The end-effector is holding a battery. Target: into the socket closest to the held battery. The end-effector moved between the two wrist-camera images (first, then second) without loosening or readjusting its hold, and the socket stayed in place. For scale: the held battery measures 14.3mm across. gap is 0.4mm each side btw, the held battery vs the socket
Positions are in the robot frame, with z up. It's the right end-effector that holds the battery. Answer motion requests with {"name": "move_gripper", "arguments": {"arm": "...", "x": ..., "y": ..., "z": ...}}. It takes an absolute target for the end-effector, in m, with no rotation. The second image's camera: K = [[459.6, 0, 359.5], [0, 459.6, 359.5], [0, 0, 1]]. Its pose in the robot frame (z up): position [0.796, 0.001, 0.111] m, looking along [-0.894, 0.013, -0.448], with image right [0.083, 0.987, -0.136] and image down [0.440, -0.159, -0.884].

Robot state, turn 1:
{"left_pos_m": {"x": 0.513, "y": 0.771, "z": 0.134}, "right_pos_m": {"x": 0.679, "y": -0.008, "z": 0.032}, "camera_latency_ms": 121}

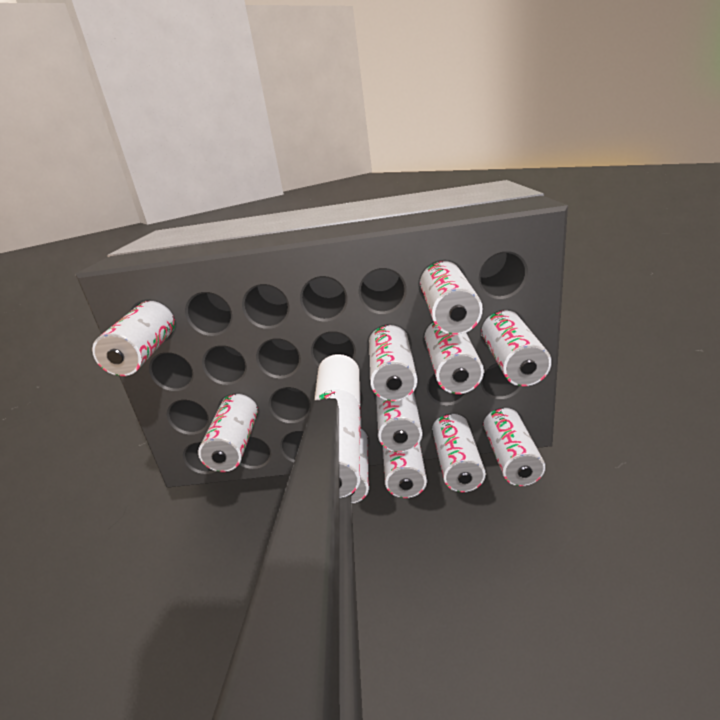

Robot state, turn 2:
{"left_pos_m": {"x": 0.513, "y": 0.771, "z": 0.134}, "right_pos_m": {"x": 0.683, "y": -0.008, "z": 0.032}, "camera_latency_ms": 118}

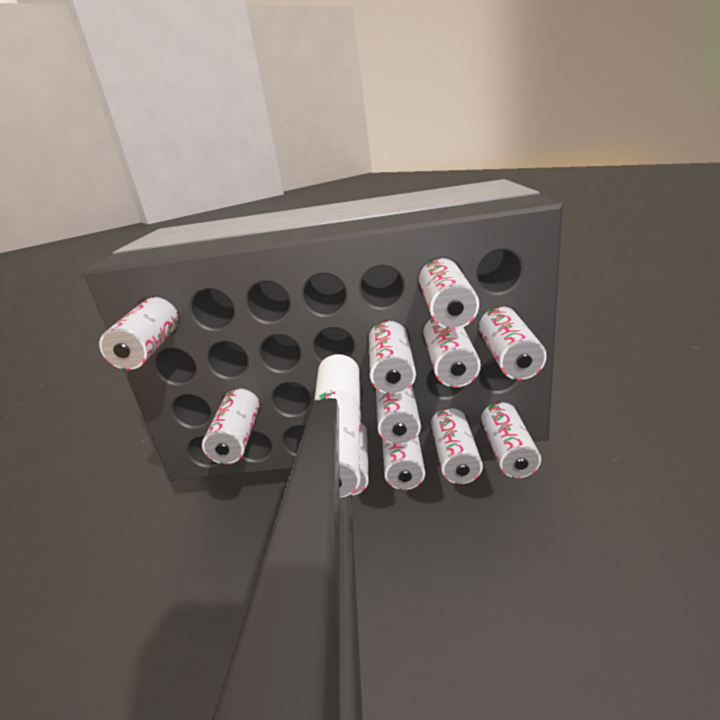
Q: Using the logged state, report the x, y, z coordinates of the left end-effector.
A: {"x": 0.513, "y": 0.771, "z": 0.134}
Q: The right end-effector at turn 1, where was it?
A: {"x": 0.679, "y": -0.008, "z": 0.032}
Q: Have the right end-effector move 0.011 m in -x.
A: {"name": "move_gripper", "arguments": {"arm": "right", "x": 0.672, "y": -0.008, "z": 0.032}}
